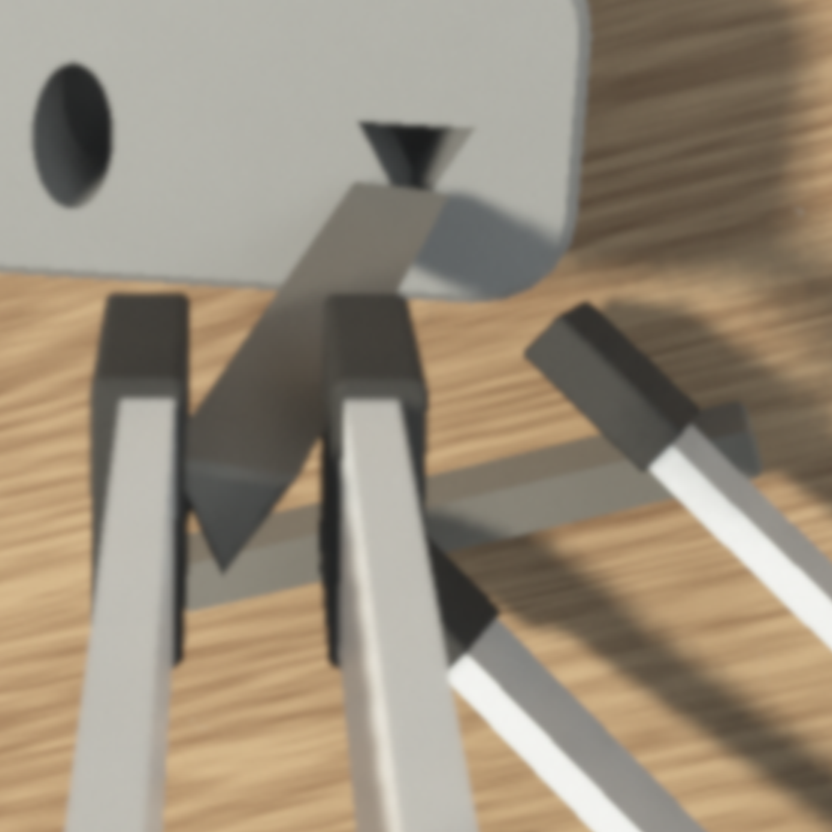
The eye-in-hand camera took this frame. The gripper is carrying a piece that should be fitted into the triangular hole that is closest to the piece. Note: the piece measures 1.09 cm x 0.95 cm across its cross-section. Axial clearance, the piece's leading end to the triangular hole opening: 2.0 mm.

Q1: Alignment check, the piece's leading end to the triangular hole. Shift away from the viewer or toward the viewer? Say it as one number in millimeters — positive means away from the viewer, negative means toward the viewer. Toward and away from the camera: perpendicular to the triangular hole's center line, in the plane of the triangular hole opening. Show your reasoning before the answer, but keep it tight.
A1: Tip at (400, 212), triangular hole at (414, 157)
Gap along the axis ≈ 2.0 mm
Pushed straight in, it lands at (400, 207)
Its miss has a component of 50.7 px away from the viewer
Scale that way ≈ 8.46 px/mm
Offset = 50.7 / 8.46 = 6.0 mm
Final answer: -6.0
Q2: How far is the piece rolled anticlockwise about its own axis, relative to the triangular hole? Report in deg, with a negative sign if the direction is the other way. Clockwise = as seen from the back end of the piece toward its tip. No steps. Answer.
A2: -2
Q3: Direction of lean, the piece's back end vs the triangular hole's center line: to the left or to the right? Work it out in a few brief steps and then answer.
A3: Tip at (400, 212)
50 mm back along its center line: (311, 362)
If it were straight, that would be at (391, 371)
The difference has a component of 80.7 px to the left
At about 10.9 px/mm, that's 80.7 / 10.9 = 7.4 mm
Its back end leans asin(7.4 / 50) = 9° that way, so its tip points to the right
Final answer: left
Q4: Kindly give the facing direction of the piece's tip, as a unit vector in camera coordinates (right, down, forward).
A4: [0.21, -0.22, 0.95]
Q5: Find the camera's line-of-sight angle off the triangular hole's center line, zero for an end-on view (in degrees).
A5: 15 deg
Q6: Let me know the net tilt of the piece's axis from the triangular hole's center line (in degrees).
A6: 9 deg
